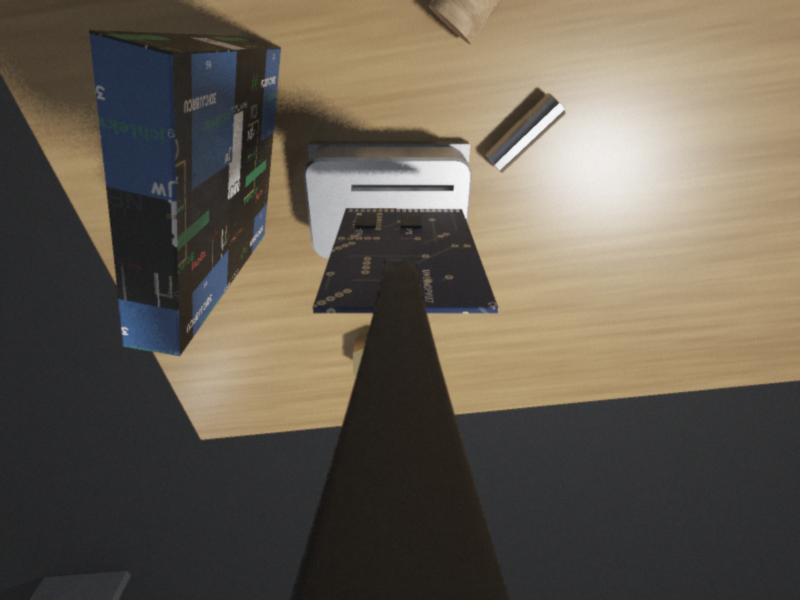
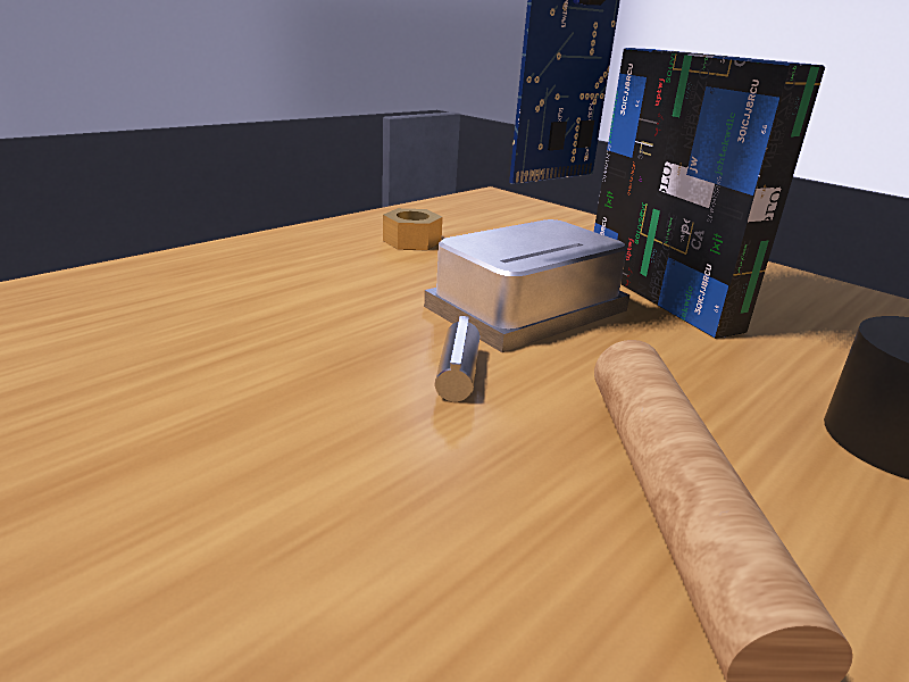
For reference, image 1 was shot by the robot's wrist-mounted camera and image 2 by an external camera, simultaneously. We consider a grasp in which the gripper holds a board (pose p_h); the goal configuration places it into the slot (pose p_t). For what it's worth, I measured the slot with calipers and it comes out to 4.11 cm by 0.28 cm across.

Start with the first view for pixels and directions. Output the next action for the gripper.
It's lined up and straight, so guide it straight in.
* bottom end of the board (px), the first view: (403, 210)
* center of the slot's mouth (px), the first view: (402, 188)
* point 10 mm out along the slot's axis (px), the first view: (402, 195)
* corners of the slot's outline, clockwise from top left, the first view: (350, 184), (454, 184), (454, 191), (351, 191)
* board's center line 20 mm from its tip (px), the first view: (404, 232)
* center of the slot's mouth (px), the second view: (543, 252)
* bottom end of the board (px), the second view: (553, 178)
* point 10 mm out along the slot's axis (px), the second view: (547, 225)
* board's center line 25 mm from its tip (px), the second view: (563, 101)
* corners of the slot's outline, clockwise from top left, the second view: (499, 260), (578, 243), (583, 245), (504, 263)
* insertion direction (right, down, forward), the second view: [-0.06, 0.89, 0.45]
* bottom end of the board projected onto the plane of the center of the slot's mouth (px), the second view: (543, 252)
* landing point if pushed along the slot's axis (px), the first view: (403, 187)
